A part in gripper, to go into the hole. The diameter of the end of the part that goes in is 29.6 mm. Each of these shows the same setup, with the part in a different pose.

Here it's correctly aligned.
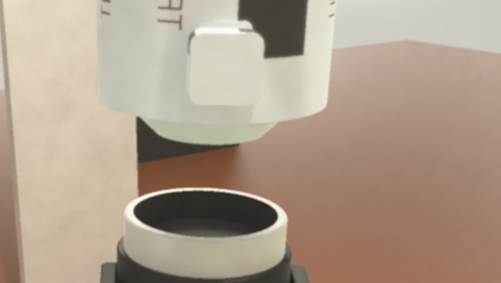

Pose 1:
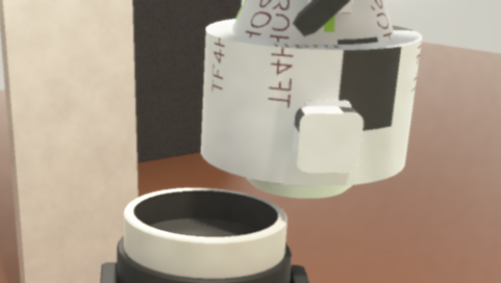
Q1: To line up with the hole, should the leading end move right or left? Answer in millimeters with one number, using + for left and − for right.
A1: 20

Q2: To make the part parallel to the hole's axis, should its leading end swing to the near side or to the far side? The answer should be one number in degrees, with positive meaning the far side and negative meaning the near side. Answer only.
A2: -1.0
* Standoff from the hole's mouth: 0 mm

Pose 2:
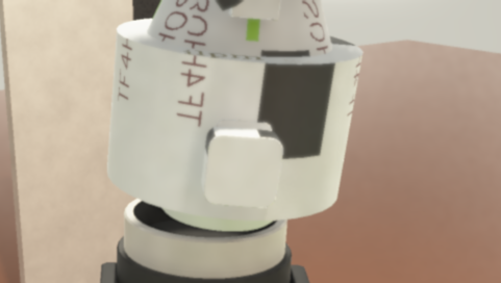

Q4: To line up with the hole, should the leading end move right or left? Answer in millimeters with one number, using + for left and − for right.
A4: 2

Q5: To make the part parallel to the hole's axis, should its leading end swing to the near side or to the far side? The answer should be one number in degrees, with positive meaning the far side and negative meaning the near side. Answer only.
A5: -1.1
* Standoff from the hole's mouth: 3 mm

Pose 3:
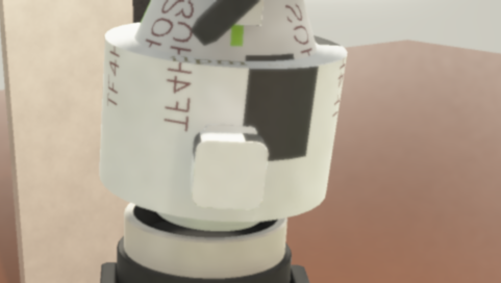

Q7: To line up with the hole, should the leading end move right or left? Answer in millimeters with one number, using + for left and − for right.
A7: 1

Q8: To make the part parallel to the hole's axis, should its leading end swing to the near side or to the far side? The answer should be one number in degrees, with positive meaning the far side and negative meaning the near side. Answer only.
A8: -2.2
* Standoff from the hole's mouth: 2 mm

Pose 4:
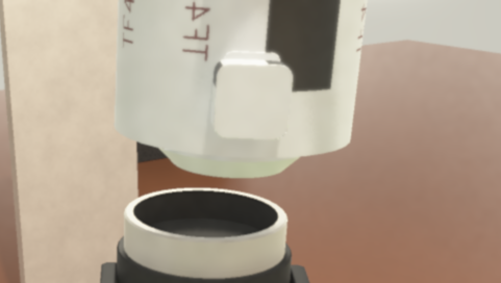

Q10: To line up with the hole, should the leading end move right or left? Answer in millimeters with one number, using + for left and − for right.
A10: 4

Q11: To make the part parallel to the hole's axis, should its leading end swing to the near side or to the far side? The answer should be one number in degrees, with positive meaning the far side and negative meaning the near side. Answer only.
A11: 1.9
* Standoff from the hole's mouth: 12 mm

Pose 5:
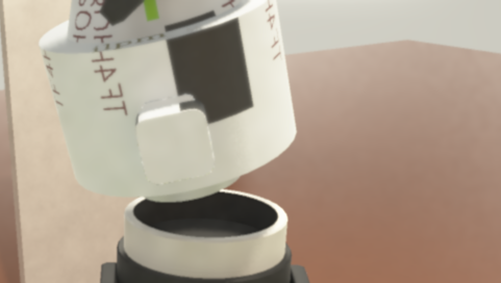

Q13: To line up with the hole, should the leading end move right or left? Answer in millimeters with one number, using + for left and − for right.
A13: -3

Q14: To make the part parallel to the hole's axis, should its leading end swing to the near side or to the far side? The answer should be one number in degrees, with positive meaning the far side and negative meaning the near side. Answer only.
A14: -5.7
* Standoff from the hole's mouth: 7 mm

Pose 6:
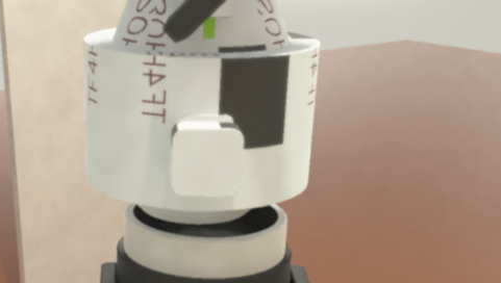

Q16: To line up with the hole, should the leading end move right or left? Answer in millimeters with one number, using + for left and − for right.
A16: -2

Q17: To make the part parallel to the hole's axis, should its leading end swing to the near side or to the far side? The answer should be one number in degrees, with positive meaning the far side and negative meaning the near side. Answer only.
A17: 0.2
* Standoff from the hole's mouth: 1 mm

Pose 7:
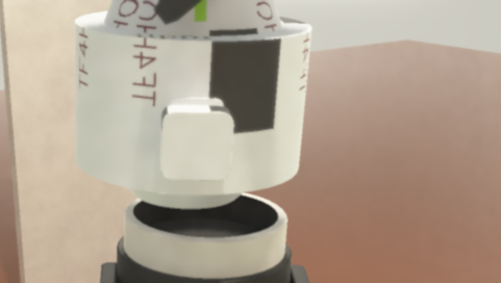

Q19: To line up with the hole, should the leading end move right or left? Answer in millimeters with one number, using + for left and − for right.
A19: -4

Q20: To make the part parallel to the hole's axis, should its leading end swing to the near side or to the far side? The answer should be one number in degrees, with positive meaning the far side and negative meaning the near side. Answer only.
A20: -0.3
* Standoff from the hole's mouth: 4 mm
